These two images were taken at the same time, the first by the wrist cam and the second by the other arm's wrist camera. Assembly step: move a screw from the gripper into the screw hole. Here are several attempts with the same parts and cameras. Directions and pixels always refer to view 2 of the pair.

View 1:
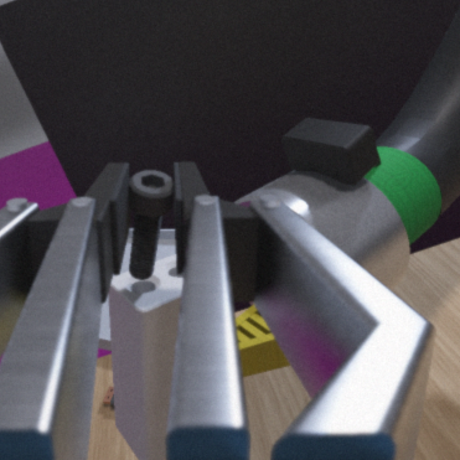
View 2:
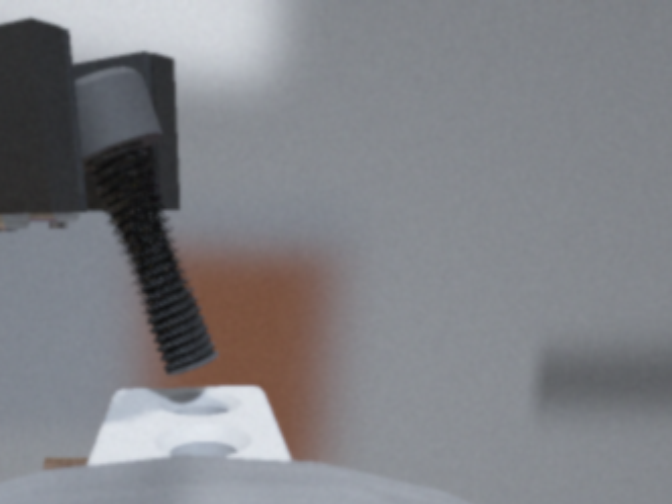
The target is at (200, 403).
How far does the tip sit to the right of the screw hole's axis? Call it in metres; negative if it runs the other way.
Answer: -0.0012
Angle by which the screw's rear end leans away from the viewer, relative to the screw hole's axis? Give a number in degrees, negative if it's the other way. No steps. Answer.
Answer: 3.3
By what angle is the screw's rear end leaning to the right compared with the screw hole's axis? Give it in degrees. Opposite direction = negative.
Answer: -18.8
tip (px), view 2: (192, 365)
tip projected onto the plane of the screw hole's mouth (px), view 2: (193, 401)
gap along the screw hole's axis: 0.0063 m

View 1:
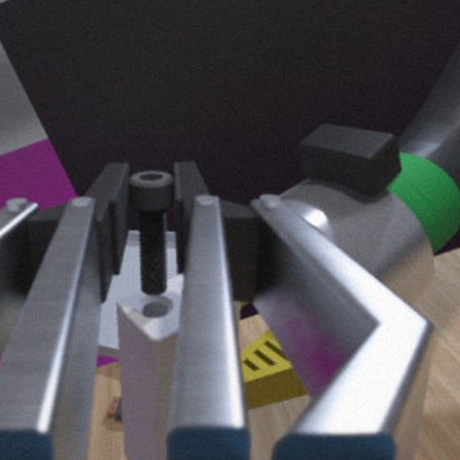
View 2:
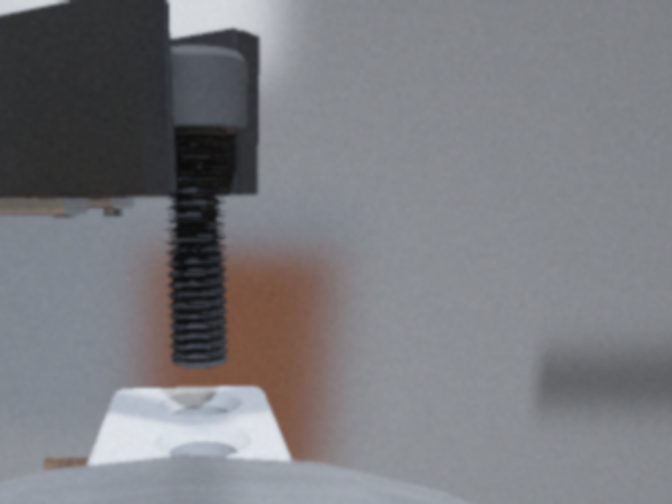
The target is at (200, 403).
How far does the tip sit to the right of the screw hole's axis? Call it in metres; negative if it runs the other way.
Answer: 0.0000
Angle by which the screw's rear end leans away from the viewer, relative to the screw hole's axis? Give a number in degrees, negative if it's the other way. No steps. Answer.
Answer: 0.0
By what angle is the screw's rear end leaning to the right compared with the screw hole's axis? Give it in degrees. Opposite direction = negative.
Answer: 0.0
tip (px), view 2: (199, 361)
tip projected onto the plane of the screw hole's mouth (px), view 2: (200, 403)
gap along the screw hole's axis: 0.0072 m

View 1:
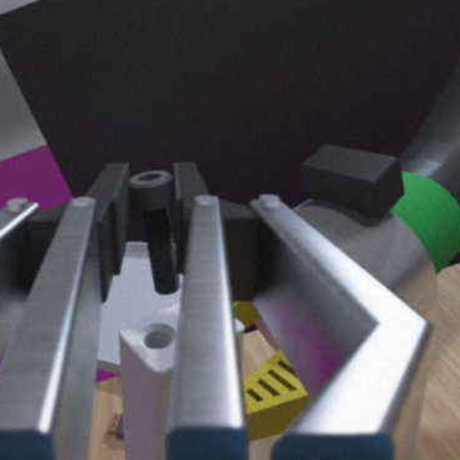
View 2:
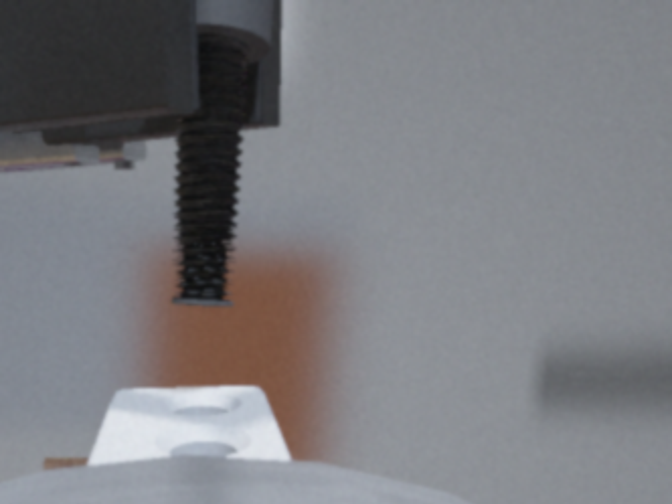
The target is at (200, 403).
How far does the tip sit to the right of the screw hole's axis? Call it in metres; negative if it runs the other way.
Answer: 0.0007
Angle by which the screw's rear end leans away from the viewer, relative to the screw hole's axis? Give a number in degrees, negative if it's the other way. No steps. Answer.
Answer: 6.4
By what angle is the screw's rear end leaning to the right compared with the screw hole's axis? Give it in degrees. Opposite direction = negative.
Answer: 3.9
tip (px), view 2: (202, 305)
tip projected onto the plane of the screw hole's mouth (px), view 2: (204, 412)
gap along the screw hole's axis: 0.0172 m

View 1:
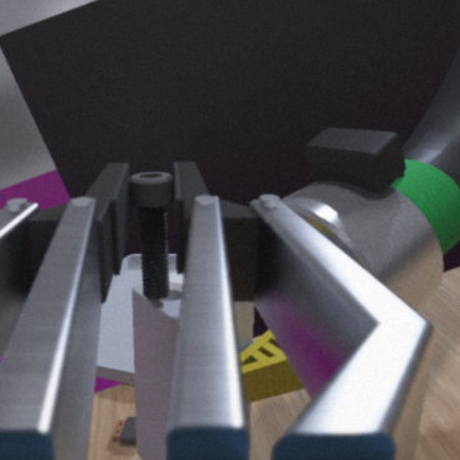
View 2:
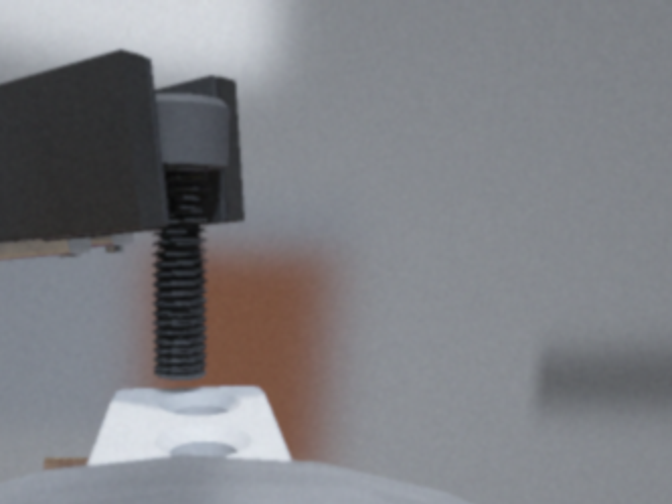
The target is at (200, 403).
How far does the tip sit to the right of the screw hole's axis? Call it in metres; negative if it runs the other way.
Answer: -0.0034
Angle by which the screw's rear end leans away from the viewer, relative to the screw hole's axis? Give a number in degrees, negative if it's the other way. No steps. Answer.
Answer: 0.4
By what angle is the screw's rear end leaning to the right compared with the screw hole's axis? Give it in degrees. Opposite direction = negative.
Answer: 2.0
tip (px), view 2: (180, 374)
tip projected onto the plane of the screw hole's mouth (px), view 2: (180, 390)
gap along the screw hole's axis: 0.0030 m

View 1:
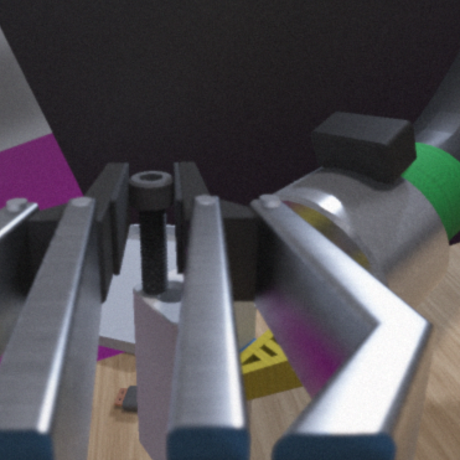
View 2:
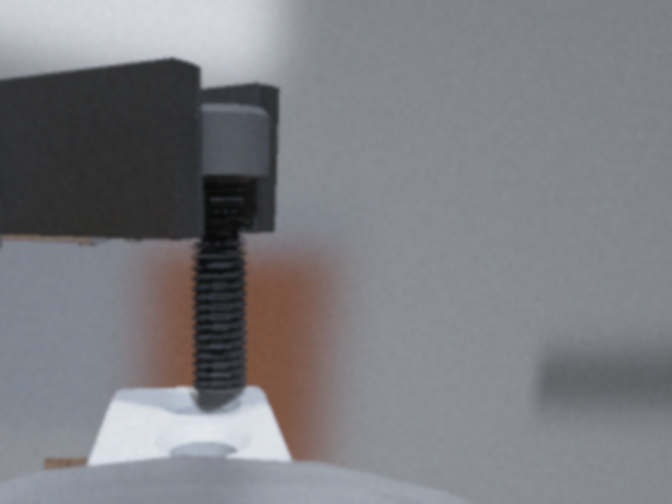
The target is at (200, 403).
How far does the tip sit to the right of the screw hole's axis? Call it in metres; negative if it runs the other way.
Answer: 0.0035
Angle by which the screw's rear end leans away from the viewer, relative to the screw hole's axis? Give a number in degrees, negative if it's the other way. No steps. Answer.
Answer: 0.5
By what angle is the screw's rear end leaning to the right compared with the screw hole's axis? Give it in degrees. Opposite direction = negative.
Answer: 0.3
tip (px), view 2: (219, 388)
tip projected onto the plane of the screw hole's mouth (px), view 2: (219, 395)
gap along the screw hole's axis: 0.0013 m

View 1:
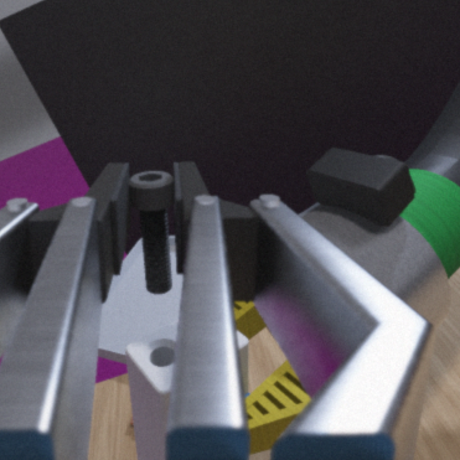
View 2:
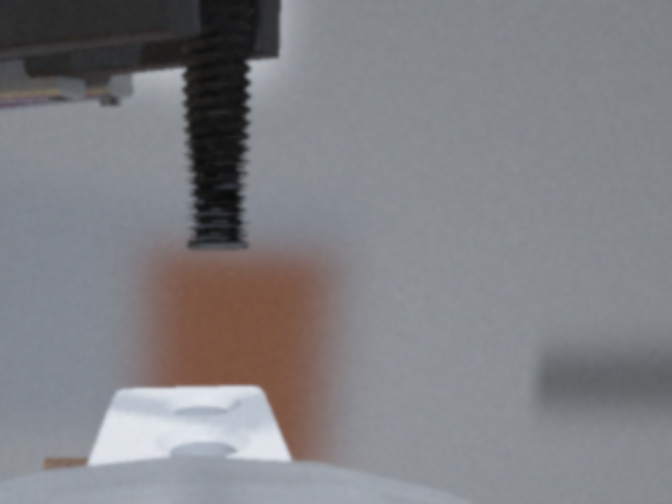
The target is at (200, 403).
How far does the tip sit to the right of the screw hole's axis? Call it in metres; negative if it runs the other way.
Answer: 0.0033
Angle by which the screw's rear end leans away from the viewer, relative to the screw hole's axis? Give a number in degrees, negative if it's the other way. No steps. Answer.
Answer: 0.0
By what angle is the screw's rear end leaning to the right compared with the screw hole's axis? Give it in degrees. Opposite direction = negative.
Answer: 0.0
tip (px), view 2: (218, 248)
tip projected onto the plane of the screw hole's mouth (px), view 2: (219, 407)
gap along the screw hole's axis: 0.0252 m
